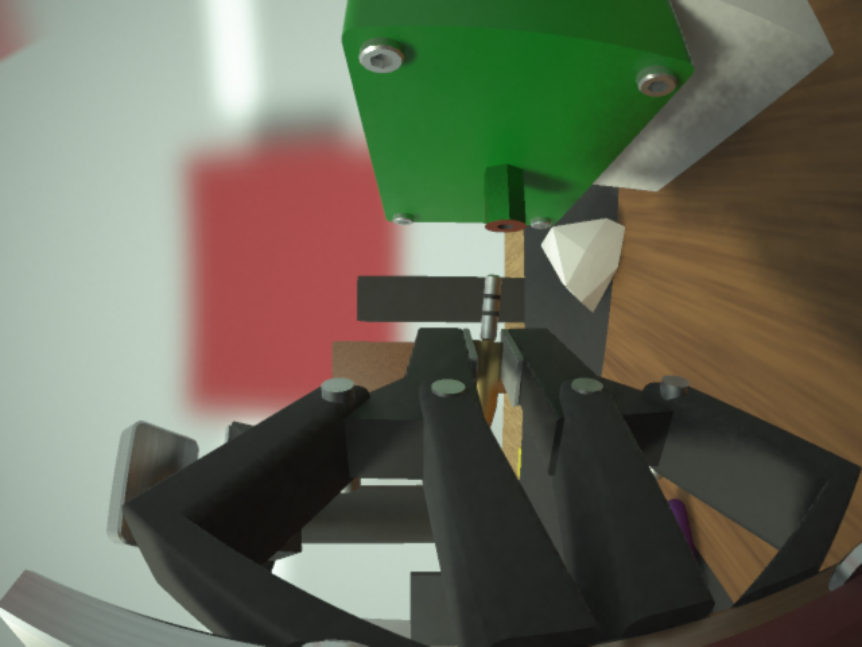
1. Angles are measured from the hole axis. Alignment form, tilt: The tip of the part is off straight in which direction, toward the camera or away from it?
The tip is off straight by 4° toward the camera.

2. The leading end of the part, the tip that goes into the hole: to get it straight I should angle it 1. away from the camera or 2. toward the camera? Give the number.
1

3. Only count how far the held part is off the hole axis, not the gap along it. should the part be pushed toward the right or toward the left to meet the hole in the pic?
toward the right

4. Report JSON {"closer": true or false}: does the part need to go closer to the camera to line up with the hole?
{"closer": false}

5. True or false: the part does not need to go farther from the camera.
False

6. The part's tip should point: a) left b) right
a

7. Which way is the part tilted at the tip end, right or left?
Right
